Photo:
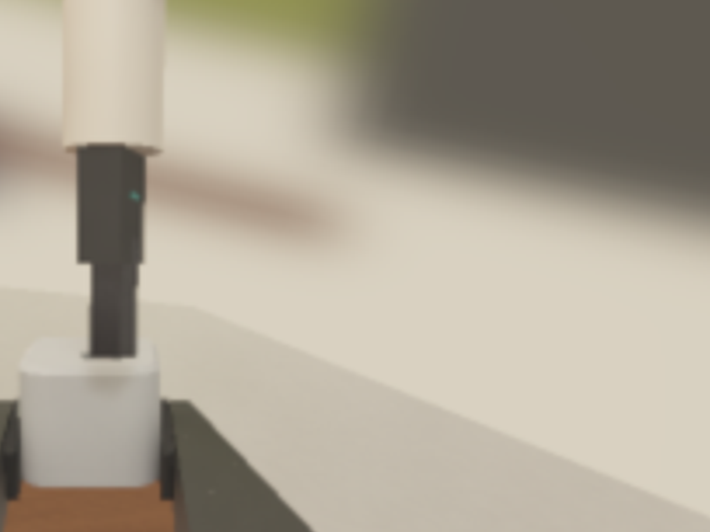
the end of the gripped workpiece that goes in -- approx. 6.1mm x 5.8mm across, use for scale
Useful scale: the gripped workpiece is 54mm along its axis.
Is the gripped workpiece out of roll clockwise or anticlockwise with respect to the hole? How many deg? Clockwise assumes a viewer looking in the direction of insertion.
Hard to tell from this view: probably between 26° clockwise and 7° anticlockwise. I'd look again from closer, or from another side.
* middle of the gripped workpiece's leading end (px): x=110, y=356
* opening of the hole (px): x=100, y=355
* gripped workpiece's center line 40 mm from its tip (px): x=114, y=6
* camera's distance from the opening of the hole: 12.1 cm
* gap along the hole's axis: 2.7 mm
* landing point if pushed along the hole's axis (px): x=110, y=378
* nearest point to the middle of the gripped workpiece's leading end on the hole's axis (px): x=100, y=336
